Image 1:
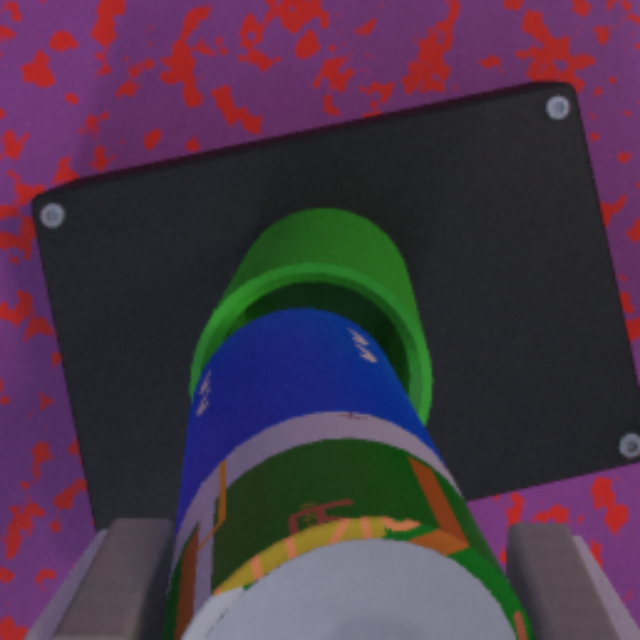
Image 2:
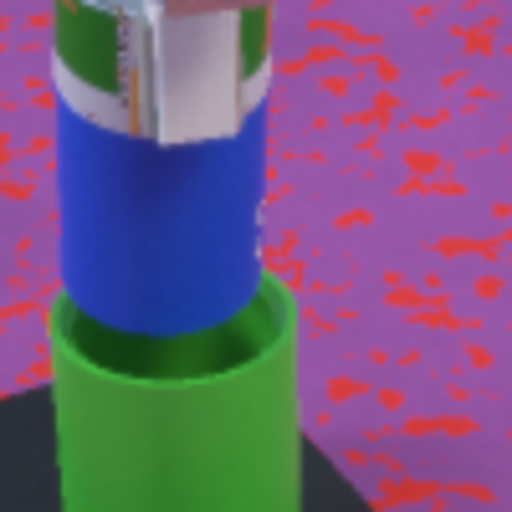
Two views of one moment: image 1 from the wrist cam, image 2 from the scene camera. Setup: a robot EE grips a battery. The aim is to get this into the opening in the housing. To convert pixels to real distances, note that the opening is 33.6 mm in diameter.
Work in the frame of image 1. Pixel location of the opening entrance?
x=311, y=384
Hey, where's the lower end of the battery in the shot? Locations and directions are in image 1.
x=296, y=413
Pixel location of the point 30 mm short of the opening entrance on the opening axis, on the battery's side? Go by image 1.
x=299, y=477
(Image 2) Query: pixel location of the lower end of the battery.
x=160, y=268
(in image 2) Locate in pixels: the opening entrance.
x=172, y=315
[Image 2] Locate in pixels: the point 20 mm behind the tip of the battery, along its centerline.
x=161, y=171
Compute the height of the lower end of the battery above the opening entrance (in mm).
8.1 mm
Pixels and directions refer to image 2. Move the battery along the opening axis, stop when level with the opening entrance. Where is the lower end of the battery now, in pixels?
x=162, y=310
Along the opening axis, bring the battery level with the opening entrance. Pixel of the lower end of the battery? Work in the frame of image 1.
x=299, y=392
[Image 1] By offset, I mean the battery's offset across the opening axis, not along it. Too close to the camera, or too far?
Too far.
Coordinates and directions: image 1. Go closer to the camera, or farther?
Closer.
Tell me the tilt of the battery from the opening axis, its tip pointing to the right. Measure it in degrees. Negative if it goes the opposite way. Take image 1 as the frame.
-9
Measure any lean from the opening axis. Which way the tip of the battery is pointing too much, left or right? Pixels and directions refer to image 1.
It points too much to the left.
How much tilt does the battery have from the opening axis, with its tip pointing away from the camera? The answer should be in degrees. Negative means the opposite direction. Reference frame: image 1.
2
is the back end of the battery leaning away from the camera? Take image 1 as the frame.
no
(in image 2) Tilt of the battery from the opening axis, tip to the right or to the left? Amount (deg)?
Left, 3°
